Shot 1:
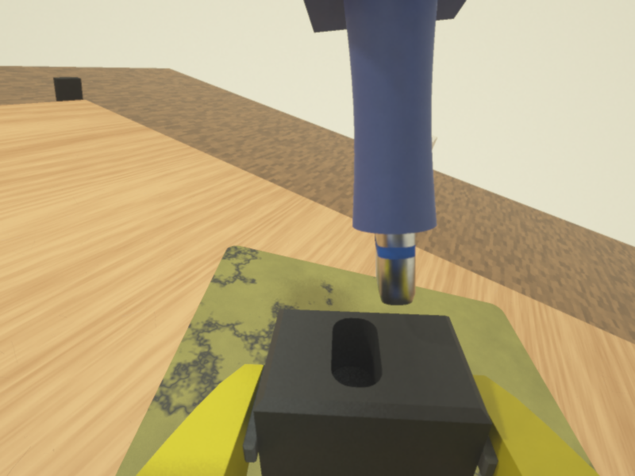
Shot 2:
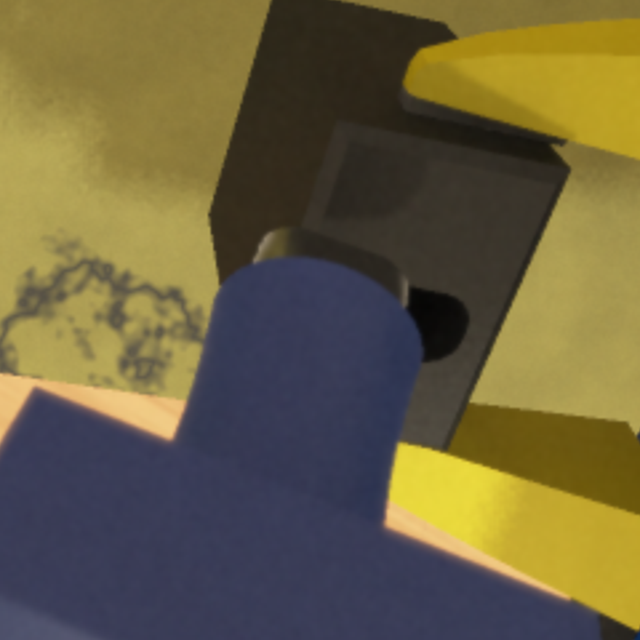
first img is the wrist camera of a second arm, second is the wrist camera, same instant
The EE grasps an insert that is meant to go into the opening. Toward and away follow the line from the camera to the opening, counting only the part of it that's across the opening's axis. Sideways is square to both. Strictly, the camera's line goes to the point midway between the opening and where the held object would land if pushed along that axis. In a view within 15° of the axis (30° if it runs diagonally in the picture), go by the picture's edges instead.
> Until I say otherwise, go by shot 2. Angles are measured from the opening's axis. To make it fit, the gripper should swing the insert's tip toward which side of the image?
Left
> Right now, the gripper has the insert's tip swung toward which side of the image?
Right
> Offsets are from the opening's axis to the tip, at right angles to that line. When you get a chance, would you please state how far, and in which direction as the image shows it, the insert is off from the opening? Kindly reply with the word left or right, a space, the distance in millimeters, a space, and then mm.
left 3.8 mm
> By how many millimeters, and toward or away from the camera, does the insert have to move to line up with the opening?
13.2 mm away from the camera.
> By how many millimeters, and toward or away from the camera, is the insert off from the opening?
13.2 mm toward the camera.
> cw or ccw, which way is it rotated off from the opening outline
cw
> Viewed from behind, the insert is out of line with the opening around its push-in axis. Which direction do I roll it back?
Counterclockwise
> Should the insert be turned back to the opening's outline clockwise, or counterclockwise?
counterclockwise
